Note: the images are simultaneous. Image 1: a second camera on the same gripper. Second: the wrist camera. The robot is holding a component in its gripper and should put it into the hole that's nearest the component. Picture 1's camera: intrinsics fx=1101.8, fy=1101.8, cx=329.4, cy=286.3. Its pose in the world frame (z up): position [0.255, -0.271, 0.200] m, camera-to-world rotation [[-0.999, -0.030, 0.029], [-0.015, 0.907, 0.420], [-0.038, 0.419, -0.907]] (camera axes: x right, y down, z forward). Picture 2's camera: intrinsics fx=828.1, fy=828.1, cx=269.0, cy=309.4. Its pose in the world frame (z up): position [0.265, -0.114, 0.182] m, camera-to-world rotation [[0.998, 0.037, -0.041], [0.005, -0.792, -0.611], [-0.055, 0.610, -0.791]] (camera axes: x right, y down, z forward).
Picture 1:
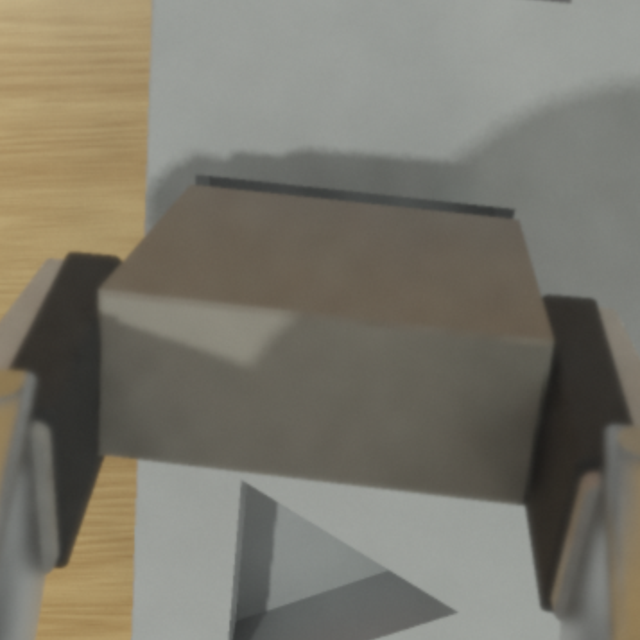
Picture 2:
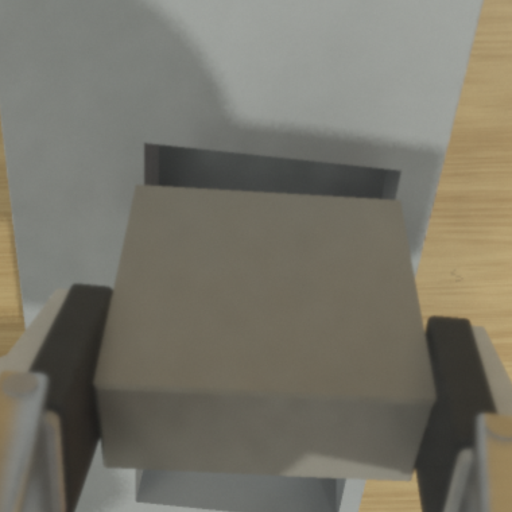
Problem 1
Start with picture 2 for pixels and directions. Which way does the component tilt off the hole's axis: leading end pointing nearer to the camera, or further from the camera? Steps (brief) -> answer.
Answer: If it were straight, the component would be seen about 33° from end-on
It's seen about 38° from end-on
Its tail end leans 38 - 33 = 5° further from the camera, so its leading end points nearer to the camera
Answer: nearer
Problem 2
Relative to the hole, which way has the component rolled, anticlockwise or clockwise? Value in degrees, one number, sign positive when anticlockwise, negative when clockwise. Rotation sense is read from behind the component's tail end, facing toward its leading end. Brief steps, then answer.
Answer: Across its leading end, its midline runs from (141, 226) to (388, 240)
Matched to the hole, that would run from (141, 224) to (387, 242)
So it's rolled about 1° anticlockwise
Answer: +1
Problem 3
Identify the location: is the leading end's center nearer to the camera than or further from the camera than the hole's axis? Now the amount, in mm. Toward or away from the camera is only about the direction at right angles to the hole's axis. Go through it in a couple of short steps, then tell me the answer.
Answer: Picture 2: leading end at (265, 233), hole at (268, 203)
Picture 1: leading end at (347, 264), hole at (348, 253)
Let g be the gap along the axis, d the offset away from picture 2's camera, and s the offset to the right in picture 2
s ≈ 0.2 mm
In picture 2 it looks 5.9 mm out along the axis: 0.51 g + 0.86 d = 5.9
In picture 1 it looks 1.8 mm out along the axis: 0.39 g - 0.92 d - 0.06 s = 1.8
Solving: g = 8.7 mm, d = 1.7 mm
Answer: further, 1.7 mm
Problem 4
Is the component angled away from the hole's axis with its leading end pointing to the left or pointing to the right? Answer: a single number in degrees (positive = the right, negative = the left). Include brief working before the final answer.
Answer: Leading end at (265, 233)
50 mm back along its center line: (262, 435)
If it were straight, that would be at (245, 411)
The difference has a component of 19.1 px to the right
At about 6.57 px/mm, that's 19.1 / 6.57 = 2.9 mm
Its tail end leans asin(2.9 / 50) = 3° that way, so its leading end points to the left
Answer: -3
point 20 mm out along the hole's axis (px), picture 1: (345, 306)
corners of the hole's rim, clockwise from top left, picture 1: (195, 174), (515, 209), (493, 328), (189, 295)
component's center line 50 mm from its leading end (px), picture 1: (316, 399)
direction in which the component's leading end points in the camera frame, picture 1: [0.09, -0.32, 0.94]
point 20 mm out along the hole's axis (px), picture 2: (262, 258)
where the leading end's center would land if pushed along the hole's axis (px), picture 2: (268, 210)
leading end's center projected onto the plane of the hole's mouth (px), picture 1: (348, 243)
